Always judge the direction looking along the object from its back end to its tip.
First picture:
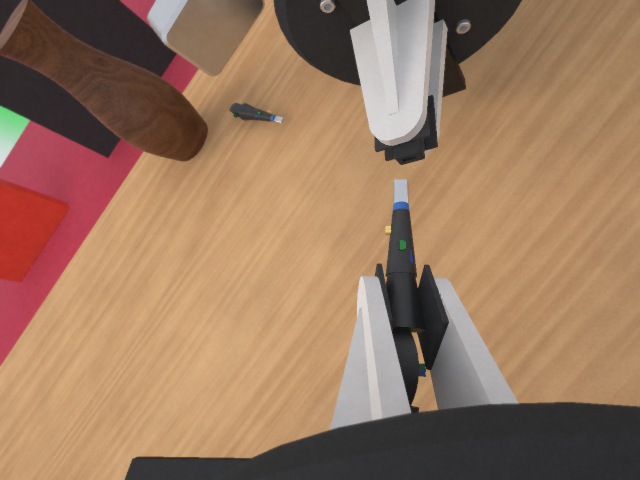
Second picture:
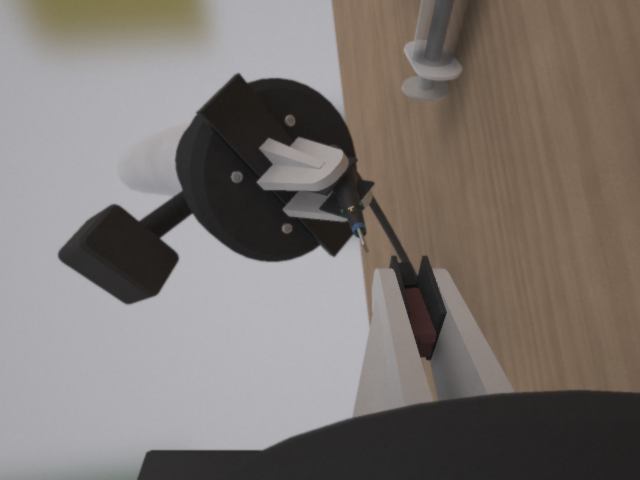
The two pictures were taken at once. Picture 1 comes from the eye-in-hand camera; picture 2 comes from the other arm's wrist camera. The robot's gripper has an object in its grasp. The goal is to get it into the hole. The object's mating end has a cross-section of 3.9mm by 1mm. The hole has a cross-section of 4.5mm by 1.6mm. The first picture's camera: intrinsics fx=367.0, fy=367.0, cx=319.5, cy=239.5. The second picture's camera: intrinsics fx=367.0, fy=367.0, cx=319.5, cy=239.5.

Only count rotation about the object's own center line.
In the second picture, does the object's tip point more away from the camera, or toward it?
Toward

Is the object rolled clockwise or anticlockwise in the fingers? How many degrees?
11.5° anticlockwise
